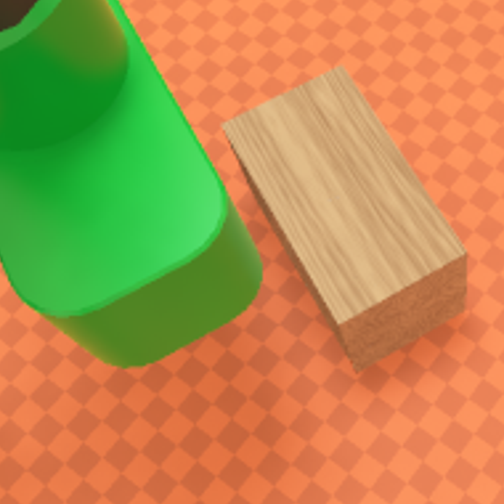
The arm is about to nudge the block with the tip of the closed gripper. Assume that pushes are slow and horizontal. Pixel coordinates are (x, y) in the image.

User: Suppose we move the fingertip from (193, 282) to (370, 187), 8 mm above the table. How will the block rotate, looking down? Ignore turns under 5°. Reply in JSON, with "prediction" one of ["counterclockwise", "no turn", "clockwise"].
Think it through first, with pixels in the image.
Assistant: In the image, it goes mostly right.
The center of mass is at (349, 222). Projected to the push's height, it's at (355, 245).
The push's line passes above the center of mass.
Pushing right, above the center of mass, turns it clockwise.
Answer: {"prediction": "clockwise"}
